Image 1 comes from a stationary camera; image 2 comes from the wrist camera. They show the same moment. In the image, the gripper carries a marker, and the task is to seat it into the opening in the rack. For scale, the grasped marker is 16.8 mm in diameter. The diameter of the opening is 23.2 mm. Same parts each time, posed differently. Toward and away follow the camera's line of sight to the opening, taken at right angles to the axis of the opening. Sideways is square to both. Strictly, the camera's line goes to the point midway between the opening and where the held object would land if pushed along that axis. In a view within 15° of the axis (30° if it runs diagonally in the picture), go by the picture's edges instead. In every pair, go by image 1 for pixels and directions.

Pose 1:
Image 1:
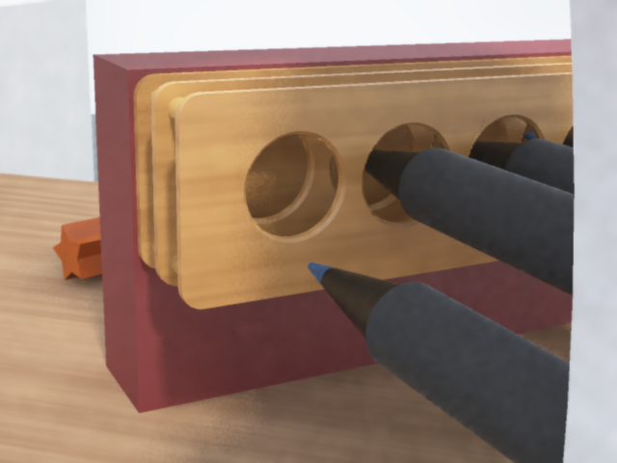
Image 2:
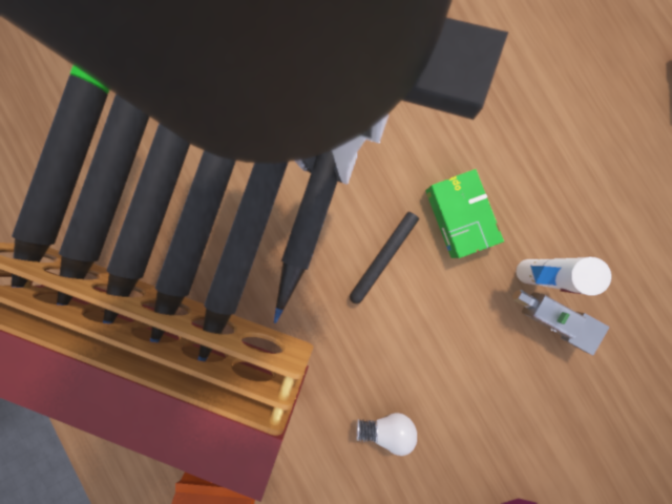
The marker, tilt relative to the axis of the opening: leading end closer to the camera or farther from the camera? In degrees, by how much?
0°

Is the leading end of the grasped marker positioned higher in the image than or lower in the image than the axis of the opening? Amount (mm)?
Lower, 13 mm
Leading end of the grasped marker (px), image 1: [311, 265]
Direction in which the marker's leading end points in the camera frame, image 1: [-0.47, -0.27, 0.84]

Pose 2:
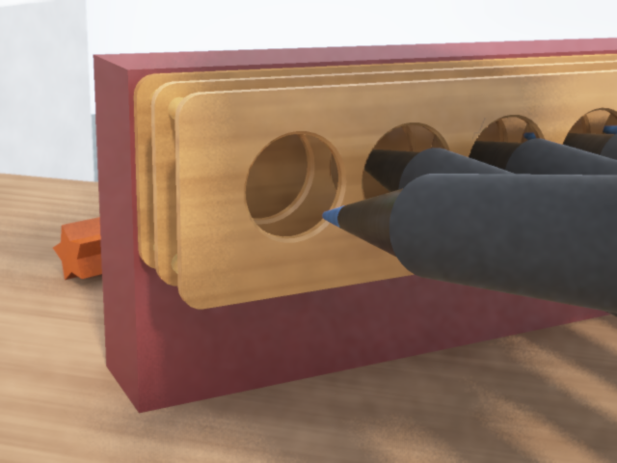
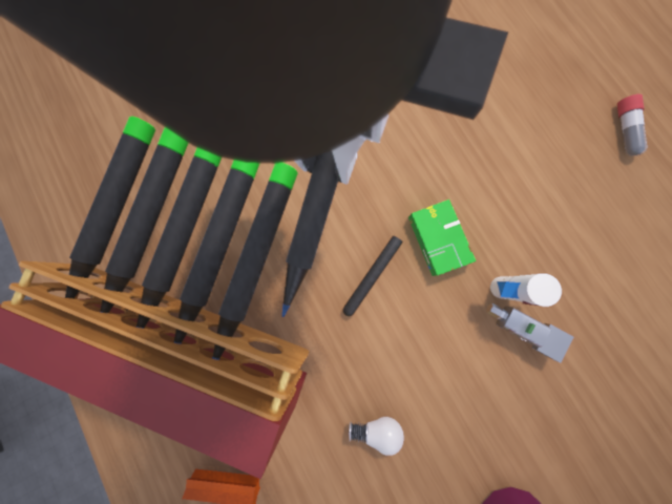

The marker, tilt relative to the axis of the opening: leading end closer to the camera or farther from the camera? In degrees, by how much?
Farther, 6°

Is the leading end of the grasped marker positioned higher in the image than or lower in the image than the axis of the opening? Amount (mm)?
Lower, 2 mm
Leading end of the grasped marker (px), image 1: [326, 215]
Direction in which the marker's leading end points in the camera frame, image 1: [-0.46, -0.06, 0.89]
